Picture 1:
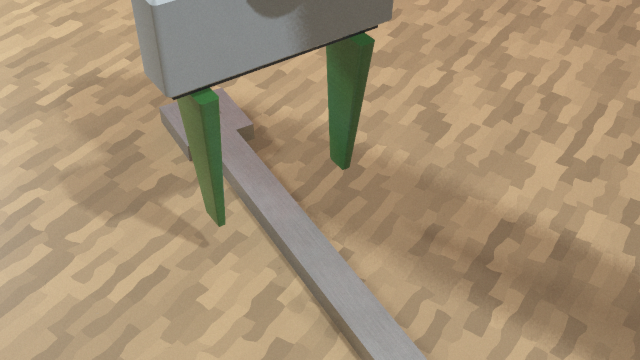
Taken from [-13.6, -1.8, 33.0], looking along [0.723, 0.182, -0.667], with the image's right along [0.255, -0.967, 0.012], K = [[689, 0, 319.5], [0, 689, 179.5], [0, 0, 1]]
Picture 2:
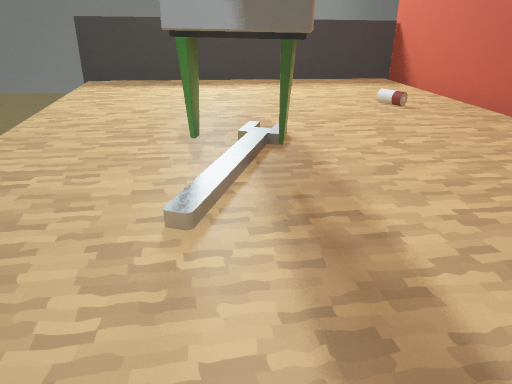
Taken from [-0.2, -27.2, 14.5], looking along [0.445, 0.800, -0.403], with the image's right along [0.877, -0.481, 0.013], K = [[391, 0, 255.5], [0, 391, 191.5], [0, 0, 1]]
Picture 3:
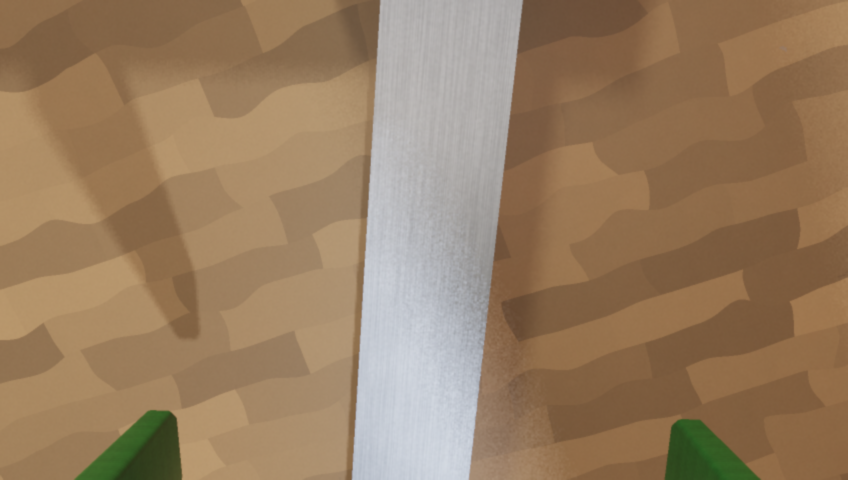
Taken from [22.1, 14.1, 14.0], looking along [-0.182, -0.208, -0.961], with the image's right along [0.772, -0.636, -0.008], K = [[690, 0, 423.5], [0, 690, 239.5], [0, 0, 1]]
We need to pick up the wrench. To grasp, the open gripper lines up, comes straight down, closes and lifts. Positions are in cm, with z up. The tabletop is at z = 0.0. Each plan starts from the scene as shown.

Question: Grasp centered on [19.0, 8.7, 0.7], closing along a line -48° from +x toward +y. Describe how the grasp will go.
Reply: It's held firmly, and lifts cleanly.

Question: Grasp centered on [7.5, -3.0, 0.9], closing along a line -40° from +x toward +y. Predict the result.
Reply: A finger catches its edge, and pushes it aside.

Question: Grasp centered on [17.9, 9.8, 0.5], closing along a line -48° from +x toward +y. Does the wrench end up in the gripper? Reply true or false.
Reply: true

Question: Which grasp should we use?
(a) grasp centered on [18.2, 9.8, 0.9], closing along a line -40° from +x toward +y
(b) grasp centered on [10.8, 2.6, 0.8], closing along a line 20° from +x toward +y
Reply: (a)

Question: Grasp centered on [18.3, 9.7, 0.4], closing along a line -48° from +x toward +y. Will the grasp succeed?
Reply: Yes.

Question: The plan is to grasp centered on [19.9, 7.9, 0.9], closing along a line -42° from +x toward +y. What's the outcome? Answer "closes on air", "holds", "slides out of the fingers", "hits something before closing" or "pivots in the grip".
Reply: holds

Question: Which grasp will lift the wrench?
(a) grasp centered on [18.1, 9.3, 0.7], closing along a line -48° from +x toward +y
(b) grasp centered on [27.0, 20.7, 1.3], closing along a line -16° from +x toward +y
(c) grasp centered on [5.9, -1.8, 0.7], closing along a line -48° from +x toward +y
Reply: (a)
